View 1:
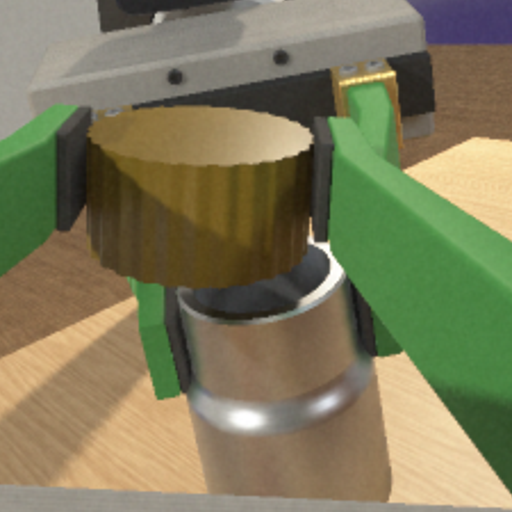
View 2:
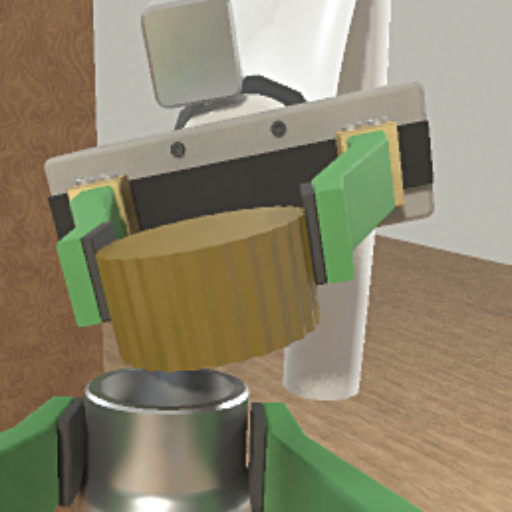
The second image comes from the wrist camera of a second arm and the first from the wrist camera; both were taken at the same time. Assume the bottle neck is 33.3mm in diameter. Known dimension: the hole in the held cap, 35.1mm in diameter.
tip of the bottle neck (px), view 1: [261, 273]
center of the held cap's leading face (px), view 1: [198, 240]
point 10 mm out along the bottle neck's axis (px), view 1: [252, 226]
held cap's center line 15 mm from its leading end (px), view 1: [200, 163]
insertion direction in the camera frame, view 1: [0.17, 0.94, 0.29]
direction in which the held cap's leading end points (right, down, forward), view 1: [-0.05, 0.98, 0.21]
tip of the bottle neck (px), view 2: [167, 385]
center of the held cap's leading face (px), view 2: [219, 333]
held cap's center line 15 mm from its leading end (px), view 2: [205, 260]
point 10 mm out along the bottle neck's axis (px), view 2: [167, 337]
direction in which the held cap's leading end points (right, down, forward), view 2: [0.20, 0.92, 0.35]
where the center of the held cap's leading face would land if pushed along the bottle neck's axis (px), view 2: [218, 383]
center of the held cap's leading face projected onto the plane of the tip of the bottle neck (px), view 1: [208, 289]
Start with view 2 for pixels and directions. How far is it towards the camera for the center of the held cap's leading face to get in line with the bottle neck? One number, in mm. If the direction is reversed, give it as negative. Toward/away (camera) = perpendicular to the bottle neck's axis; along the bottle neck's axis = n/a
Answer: 2
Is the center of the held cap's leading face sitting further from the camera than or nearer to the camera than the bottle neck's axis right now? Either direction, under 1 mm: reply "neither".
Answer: further
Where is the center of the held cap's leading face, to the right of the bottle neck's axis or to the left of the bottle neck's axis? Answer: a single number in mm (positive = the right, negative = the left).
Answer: 10
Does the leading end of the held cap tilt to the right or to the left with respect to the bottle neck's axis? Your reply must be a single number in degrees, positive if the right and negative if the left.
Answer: 12.6
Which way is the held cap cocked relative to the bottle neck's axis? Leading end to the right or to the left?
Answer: right
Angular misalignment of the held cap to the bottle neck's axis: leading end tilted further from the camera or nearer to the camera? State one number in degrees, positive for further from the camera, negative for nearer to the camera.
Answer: 3.5
